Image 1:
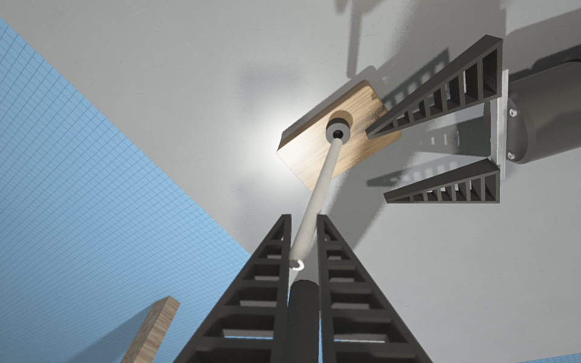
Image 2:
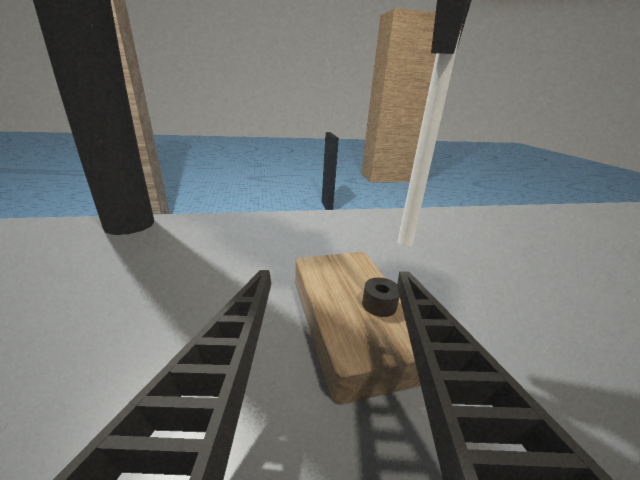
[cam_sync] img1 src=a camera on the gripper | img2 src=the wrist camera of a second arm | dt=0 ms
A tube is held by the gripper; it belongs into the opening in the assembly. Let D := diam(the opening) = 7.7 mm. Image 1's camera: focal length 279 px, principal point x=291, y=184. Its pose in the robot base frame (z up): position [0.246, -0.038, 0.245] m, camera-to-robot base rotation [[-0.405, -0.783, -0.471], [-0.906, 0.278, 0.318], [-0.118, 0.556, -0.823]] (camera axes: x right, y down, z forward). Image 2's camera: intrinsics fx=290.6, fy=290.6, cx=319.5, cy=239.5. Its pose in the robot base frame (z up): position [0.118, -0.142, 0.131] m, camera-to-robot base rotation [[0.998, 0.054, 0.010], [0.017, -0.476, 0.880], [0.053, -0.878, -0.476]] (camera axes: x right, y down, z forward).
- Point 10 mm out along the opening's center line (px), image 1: x=338, y=140
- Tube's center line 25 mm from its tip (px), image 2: x=415, y=194
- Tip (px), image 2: x=404, y=243
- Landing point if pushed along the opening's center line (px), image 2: x=394, y=289
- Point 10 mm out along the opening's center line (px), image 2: x=385, y=273
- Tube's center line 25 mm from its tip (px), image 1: x=331, y=160
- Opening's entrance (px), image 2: x=382, y=287
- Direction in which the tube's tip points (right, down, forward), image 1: [0.28, -0.55, 0.78]
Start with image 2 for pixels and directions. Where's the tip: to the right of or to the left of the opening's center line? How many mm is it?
6.5 mm right
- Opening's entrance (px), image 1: x=338, y=134
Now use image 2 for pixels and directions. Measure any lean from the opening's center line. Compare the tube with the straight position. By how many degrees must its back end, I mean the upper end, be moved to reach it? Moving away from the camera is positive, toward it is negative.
-10°
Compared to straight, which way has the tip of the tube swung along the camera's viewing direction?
Toward the camera
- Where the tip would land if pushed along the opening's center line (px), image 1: x=336, y=127
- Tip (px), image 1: x=337, y=143
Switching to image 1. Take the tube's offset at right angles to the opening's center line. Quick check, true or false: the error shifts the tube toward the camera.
True
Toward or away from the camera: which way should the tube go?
Away from the camera
